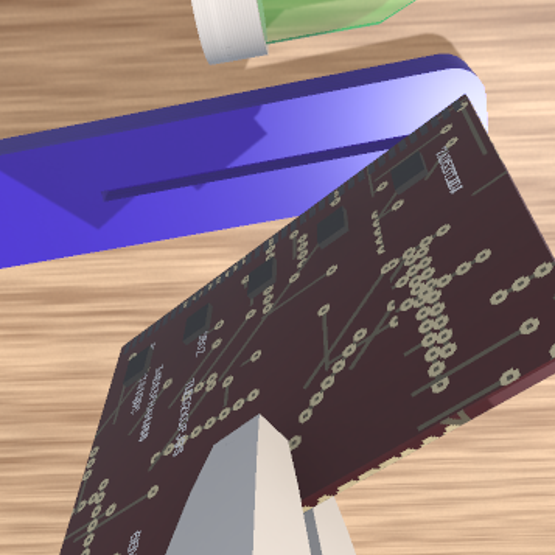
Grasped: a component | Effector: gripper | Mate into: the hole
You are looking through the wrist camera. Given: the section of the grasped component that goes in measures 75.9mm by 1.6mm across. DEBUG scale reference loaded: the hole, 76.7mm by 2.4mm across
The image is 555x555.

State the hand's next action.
Swing the component's rear end 3° to the near side, pivoting on its leading end. Turn it 29° clockwise, as seen from its rear end. Then push it straight in.
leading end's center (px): [278, 236]
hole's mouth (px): [277, 164]
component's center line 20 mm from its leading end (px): [276, 299]
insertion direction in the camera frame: [0.01, -0.52, 0.85]
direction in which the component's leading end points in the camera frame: [0.02, -0.57, 0.82]
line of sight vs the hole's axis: 20°
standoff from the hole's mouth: 35 mm
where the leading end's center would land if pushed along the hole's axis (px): [278, 164]
